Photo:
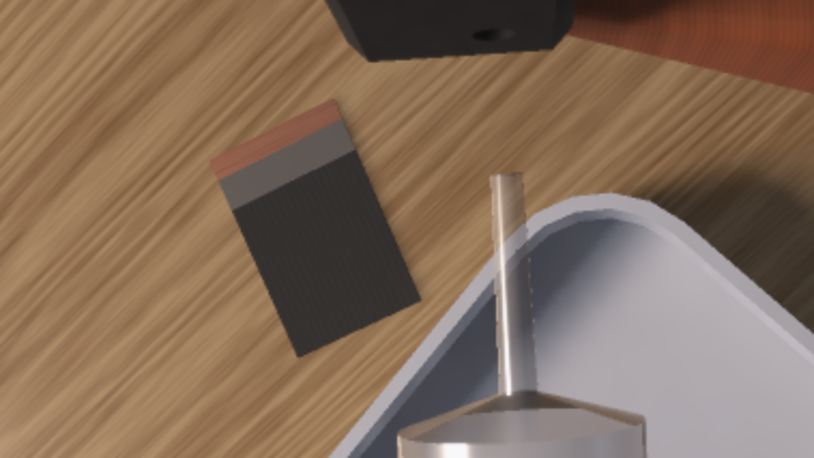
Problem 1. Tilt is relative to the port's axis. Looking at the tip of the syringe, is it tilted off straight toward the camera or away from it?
Toward

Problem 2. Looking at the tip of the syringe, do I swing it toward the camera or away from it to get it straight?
Away

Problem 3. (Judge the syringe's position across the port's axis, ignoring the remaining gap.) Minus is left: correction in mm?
-0.6 mm

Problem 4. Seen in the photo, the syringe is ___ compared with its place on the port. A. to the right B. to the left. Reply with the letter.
A

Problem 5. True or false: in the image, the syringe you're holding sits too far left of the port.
False
